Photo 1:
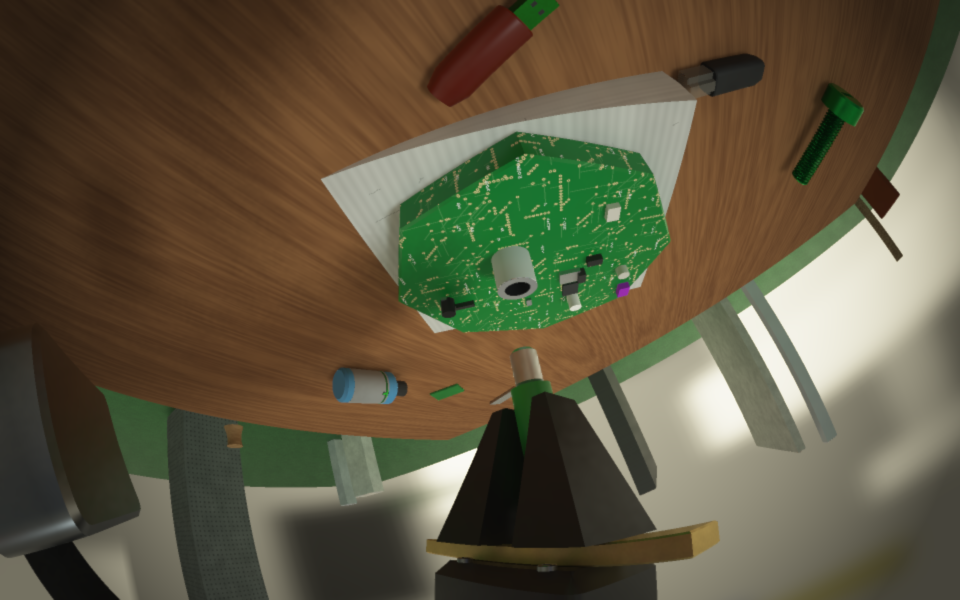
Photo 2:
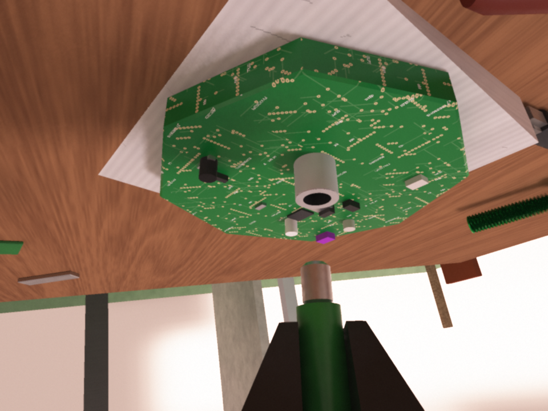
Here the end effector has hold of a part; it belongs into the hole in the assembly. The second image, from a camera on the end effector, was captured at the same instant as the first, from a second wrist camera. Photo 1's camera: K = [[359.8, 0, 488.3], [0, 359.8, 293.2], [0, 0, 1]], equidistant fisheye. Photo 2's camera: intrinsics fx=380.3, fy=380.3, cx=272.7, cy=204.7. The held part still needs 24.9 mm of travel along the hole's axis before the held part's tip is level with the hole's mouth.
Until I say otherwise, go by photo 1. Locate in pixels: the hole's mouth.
(517, 289)

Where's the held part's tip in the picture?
(522, 350)

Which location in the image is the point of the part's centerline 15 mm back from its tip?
(531, 390)

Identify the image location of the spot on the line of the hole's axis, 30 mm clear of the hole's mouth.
(533, 361)

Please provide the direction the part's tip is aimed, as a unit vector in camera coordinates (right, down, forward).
[-0.17, -0.85, 0.50]

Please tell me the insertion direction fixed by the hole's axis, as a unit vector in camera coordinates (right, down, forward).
[-0.15, -0.85, 0.50]

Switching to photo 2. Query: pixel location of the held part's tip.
(314, 263)

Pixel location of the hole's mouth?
(317, 199)

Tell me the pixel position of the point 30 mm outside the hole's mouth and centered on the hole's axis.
(323, 280)

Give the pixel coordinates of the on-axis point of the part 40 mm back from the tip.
(325, 399)

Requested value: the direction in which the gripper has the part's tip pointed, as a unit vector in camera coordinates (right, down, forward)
[-0.03, -0.90, 0.43]

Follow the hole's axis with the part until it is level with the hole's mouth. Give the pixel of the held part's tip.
(310, 197)

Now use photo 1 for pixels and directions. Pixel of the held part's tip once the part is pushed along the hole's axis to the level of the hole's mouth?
(509, 291)

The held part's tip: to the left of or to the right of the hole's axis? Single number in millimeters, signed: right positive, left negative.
-3.2

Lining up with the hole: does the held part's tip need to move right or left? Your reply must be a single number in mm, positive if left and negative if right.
-3.2

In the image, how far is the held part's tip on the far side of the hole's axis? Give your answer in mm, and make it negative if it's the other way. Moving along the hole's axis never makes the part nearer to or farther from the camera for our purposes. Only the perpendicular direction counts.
0.2

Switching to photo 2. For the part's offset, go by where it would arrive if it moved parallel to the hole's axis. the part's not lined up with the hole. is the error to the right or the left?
to the left

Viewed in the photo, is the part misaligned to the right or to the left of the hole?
Left
